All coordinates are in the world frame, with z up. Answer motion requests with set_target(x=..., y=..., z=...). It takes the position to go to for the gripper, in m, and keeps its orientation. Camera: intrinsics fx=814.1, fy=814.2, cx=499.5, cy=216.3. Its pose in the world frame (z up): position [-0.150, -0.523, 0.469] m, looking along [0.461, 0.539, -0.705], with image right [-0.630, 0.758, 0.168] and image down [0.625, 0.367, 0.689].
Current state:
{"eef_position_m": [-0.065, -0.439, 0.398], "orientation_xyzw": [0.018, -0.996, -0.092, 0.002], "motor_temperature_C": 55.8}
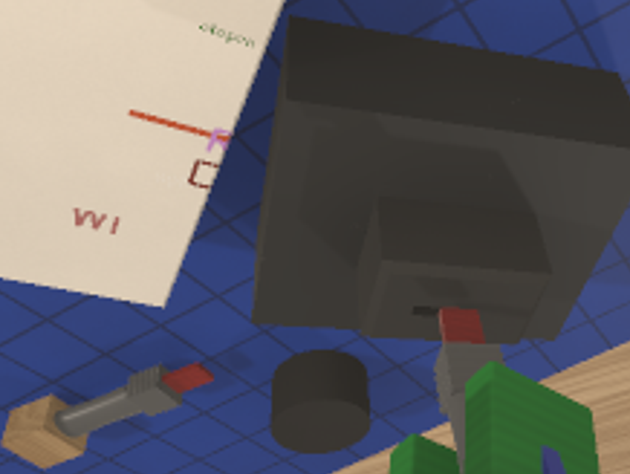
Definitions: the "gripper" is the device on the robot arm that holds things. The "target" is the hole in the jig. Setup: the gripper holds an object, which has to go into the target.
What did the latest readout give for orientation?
[0.018, -0.996, -0.092, 0.002]
